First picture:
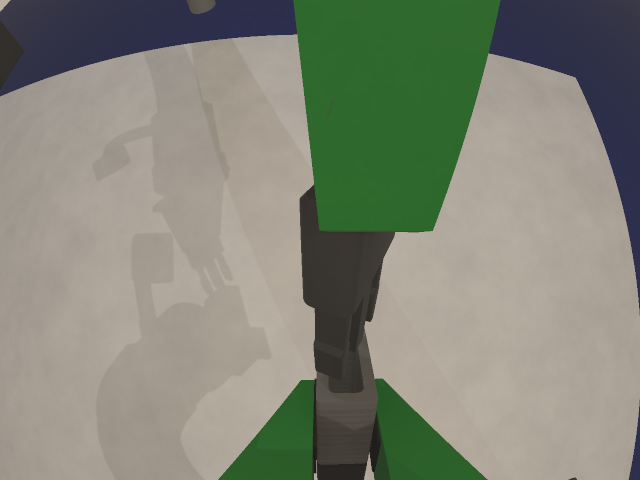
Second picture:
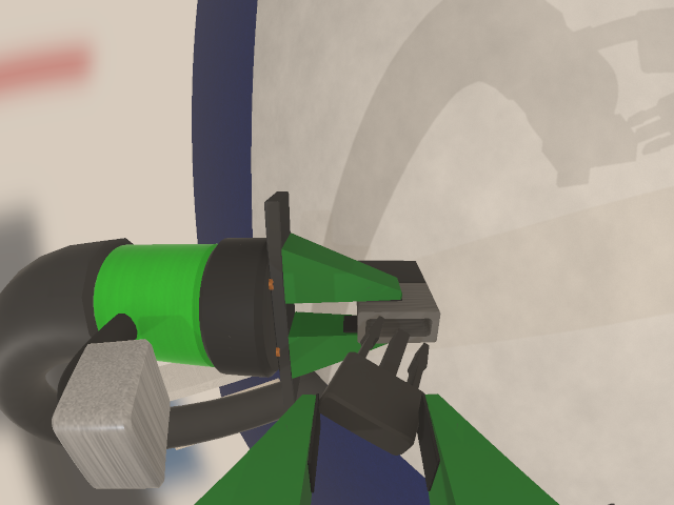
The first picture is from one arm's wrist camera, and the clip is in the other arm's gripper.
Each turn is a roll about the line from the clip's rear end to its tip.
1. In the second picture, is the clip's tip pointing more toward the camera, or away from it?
Away

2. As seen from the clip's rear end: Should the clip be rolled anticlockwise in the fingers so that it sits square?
Yes

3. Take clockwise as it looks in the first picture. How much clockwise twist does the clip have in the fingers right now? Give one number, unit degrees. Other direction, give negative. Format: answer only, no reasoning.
+26

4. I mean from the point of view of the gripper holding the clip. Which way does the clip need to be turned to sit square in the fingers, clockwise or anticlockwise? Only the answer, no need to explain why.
Anticlockwise

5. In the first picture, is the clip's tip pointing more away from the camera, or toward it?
Away
